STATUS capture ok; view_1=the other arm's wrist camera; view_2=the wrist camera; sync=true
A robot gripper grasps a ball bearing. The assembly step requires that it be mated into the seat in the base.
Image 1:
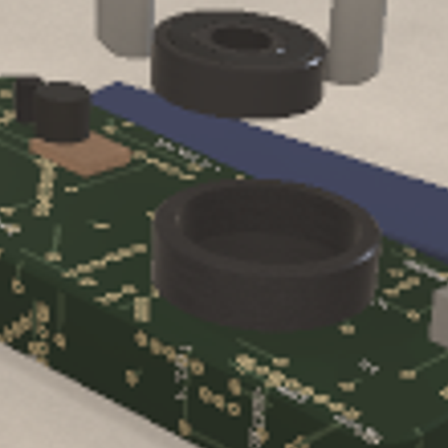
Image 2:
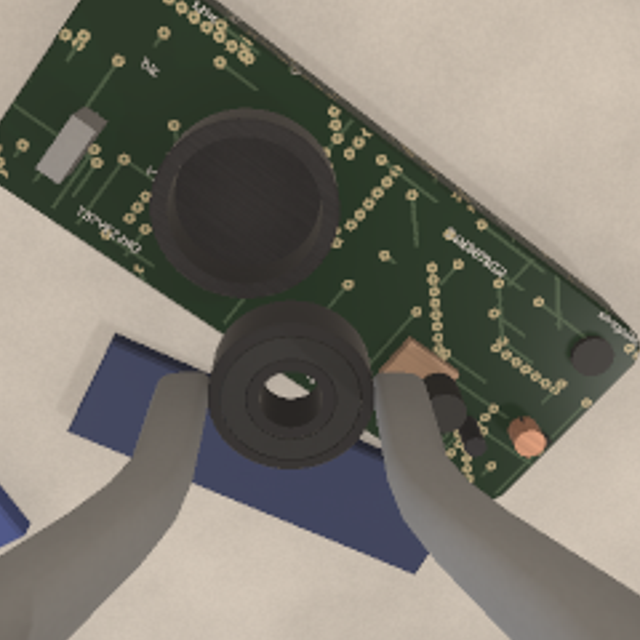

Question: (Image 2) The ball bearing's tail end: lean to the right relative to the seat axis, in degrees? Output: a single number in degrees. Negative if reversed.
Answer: 0
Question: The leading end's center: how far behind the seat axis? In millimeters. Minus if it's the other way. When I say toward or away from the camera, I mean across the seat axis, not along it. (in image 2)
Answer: +20.3
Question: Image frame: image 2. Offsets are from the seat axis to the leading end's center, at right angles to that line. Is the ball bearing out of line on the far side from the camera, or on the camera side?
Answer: On the far side from the camera, 20.3 mm.
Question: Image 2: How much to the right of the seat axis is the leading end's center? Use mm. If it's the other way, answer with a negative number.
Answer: +8.9
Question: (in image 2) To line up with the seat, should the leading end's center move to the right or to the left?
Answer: Left
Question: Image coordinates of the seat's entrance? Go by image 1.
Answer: (269, 223)
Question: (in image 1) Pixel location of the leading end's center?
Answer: (237, 87)
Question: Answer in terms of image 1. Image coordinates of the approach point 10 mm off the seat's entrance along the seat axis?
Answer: (275, 152)
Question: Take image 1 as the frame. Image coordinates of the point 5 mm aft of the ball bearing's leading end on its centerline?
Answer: (240, 52)
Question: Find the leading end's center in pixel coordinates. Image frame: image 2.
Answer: (291, 372)
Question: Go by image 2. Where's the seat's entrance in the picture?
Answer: (244, 212)
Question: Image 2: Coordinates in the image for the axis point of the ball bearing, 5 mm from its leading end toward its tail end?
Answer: (291, 391)
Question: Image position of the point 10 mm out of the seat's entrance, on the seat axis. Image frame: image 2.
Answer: (239, 236)
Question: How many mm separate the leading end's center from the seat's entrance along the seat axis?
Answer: 9.8 mm
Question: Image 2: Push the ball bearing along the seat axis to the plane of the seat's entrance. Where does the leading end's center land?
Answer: (291, 338)
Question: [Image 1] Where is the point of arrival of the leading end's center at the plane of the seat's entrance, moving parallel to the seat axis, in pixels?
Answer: (233, 152)
